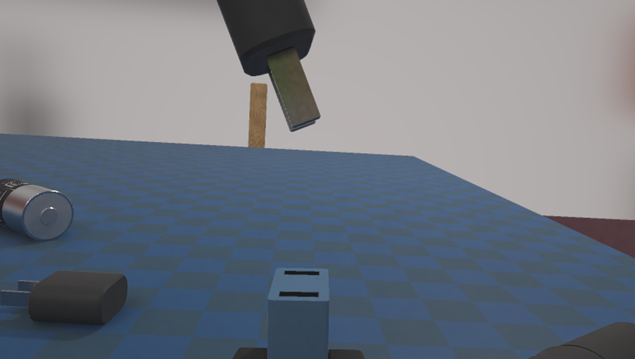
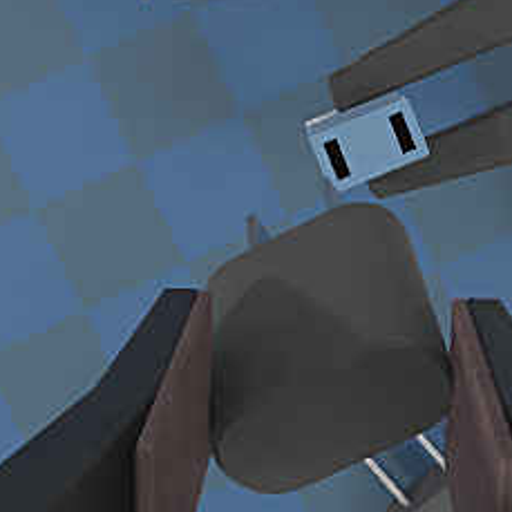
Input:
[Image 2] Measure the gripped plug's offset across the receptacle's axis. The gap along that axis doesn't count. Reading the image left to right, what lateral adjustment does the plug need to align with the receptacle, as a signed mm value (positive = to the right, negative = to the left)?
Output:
+13.9 mm

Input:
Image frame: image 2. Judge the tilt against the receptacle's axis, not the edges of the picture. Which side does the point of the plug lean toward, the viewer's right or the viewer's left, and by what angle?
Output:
The viewer's left, 4°

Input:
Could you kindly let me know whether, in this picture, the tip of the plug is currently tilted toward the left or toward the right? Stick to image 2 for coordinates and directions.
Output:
The tip is tilted toward the left.

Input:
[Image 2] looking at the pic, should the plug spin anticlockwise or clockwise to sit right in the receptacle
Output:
clockwise

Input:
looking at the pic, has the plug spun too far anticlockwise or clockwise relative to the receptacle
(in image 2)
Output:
anticlockwise

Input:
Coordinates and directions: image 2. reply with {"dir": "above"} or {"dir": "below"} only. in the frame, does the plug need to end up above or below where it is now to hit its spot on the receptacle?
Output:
{"dir": "above"}

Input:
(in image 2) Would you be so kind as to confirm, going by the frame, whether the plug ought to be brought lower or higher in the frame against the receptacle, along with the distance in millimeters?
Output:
Higher, 5.7 mm

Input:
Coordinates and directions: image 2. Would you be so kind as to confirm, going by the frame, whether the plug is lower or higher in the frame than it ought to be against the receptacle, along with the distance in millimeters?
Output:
Lower, 5.7 mm

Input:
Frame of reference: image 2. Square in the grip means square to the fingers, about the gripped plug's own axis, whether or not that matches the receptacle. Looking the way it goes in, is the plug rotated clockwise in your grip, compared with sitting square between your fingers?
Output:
No

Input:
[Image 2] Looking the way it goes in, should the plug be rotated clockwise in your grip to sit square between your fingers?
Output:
Yes

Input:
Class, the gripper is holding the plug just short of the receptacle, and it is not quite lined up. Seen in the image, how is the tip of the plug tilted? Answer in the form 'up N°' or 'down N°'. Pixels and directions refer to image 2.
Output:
up 22°

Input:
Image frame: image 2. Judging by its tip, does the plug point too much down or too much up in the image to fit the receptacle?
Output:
up

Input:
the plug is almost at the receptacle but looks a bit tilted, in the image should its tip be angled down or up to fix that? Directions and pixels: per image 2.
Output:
its tip should be angled down.
